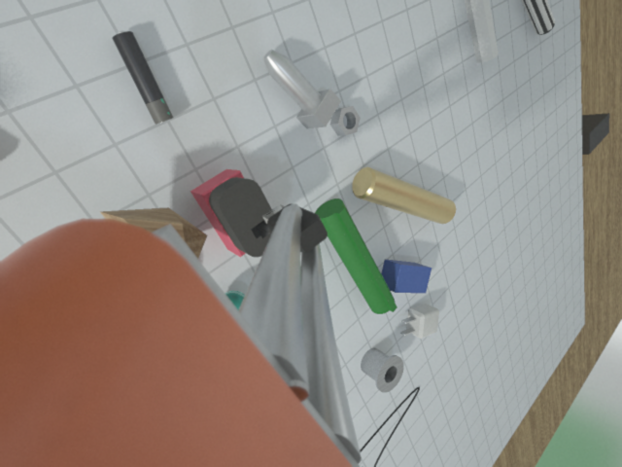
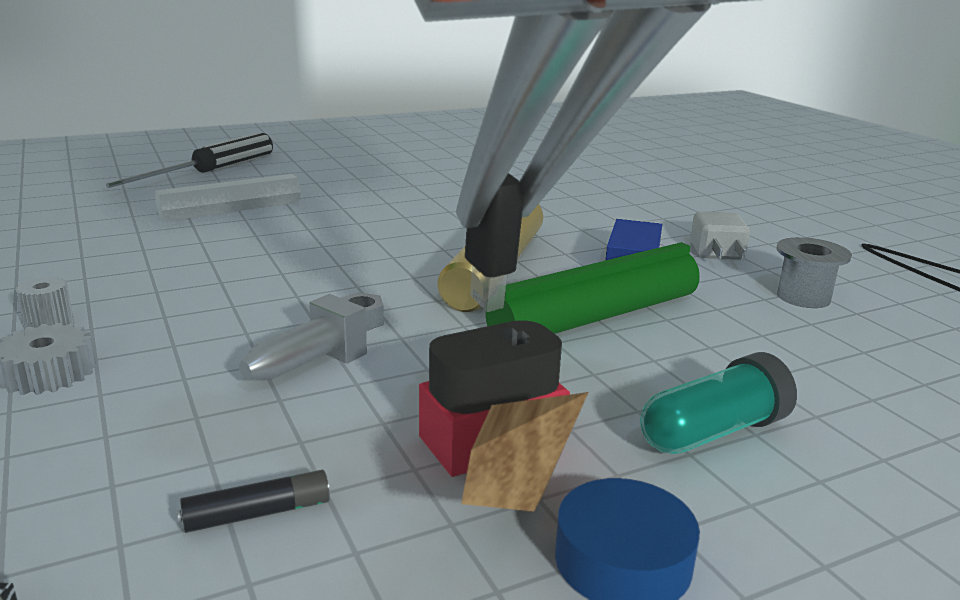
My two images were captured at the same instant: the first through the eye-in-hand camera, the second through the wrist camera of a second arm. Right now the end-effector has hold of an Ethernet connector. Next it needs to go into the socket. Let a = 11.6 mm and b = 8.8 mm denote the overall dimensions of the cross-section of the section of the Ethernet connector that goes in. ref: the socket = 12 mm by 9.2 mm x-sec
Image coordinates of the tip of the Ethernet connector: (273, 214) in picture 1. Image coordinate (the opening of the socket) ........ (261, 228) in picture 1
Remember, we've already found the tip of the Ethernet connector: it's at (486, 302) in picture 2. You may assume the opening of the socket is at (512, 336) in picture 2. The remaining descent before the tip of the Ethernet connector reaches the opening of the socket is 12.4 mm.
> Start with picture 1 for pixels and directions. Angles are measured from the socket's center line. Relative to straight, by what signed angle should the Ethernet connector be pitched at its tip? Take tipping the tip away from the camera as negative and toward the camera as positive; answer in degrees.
+6°
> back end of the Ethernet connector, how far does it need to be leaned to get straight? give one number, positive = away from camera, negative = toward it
+6°
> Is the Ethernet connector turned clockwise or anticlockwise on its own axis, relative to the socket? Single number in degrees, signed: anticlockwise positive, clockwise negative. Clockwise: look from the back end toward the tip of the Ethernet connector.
+3
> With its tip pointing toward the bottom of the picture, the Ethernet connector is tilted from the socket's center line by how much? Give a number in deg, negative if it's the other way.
-5
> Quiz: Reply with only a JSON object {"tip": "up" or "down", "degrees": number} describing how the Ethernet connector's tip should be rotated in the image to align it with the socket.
{"tip": "down", "degrees": 5}
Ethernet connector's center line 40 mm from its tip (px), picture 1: (306, 232)
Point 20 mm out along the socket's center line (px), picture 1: (278, 234)
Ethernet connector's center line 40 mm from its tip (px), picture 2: (496, 195)
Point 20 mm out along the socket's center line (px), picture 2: (515, 284)
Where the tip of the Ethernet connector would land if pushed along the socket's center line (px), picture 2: (485, 334)
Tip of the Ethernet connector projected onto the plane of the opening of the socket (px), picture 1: (263, 211)
